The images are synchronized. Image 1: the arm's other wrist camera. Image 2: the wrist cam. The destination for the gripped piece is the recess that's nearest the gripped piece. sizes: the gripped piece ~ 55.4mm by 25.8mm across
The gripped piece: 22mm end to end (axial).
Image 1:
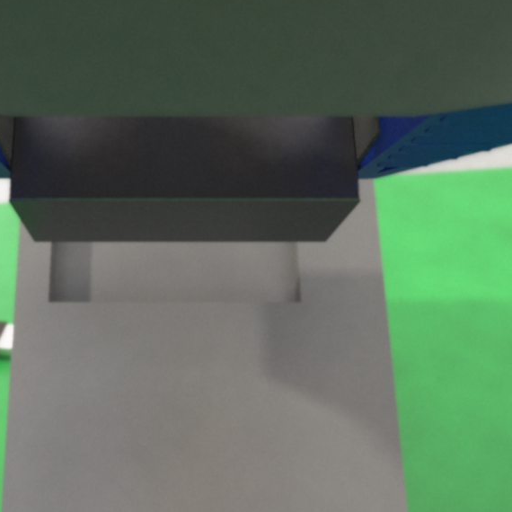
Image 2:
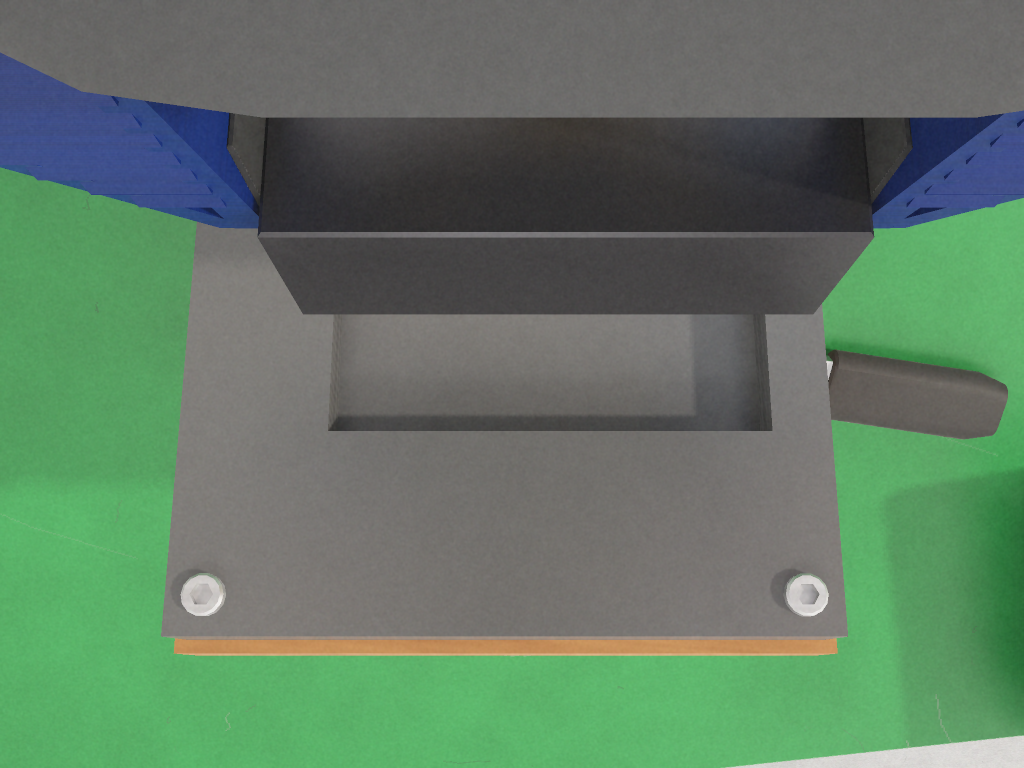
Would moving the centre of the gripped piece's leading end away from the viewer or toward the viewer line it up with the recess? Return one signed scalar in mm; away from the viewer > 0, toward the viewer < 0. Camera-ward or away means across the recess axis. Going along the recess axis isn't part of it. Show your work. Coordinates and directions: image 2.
Image 2: leading end at (557,206), recess at (549,319)
Image 1: leading end at (179,180), recess at (174,238)
Let g be the gap along the axis, d the offset away from image 2's camera, and s the offset to the right in image 2
s ≈ -0.2 mm
In image 2 it looks 12.6 mm out along the axis: 0.33 g + 0.95 d = 12.6
In image 1 it looks 11.5 mm out along the axis: 0.31 g - 0.95 d + 0.01 s = 11.5
Solving: g = 37.7 mm, d = 0.2 mm
Answer: -0.2
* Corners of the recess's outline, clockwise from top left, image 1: (54,178), (293,178), (301,302), (48,302)
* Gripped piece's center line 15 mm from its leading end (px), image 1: (182,145)
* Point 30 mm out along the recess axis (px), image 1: (177,193)
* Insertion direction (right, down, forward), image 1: [0.00, 0.27, 0.96]
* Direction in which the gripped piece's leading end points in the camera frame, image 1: [0.00, 0.27, 0.96]
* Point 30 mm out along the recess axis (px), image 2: (556,237)
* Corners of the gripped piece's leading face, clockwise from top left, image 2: (315,104), (796,104), (812,315), (303,315)
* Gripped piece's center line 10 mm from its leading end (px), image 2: (560,165)
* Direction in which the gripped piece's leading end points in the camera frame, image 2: [0.00, 0.27, 0.96]
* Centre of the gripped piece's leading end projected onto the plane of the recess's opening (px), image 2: (548,317)
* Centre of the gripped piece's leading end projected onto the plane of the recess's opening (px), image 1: (174,239)
